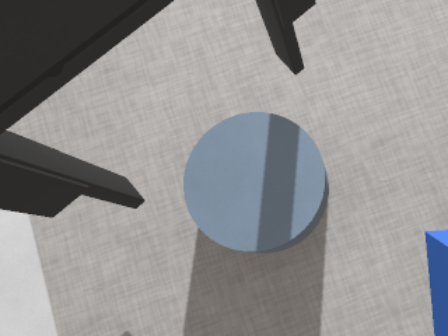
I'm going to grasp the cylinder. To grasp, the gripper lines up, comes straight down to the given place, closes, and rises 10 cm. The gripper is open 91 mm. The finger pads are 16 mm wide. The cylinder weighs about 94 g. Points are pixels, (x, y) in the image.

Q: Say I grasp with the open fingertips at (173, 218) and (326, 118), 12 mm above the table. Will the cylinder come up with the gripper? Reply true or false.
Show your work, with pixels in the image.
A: Way in: clear.
The fingers overlap it by 18 mm from their tips.
Width at the pads: 64 mm
Once gripped, the pads press on it about 5° from head-on.
Weight: about 94 g
Center of mass: (260, 185), 11 mm horizontally from the middle of where it's gripped
The pads can hold that.
Answer: true
